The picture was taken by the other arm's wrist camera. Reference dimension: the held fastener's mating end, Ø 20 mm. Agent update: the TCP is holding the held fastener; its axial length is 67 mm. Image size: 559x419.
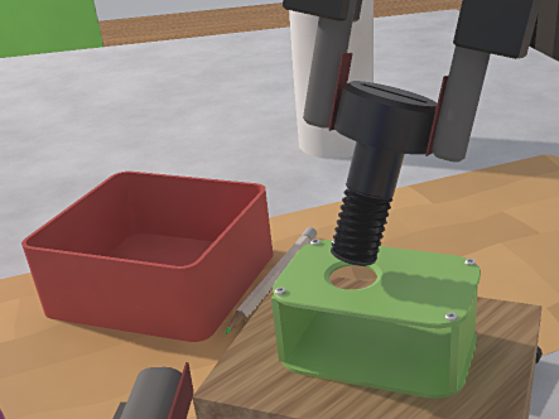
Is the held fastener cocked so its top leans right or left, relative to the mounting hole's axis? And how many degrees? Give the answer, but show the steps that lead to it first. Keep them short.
Tip at [353, 256]
50 mm back along its center line: [382, 137]
If it were straight, that would be at [347, 140]
The difference has a component of 35.9 px right
At about 2.66 px/mm, that's 35.9 / 2.66 = 13.5 mm
Its top leans asin(13.5 / 50) = 16° that way, so its tip points left
Final answer: 16° right
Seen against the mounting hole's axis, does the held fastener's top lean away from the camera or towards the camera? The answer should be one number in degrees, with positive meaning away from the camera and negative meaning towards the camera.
9
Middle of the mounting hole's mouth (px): [352, 274]
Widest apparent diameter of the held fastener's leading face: 44 px
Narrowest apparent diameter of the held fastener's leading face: 16 px
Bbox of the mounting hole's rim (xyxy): [328, 261, 377, 287]
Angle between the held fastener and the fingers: 3°
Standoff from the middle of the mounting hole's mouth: 9.5 mm
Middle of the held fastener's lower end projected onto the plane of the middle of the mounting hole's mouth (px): [354, 276]
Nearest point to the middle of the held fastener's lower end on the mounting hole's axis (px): [351, 254]
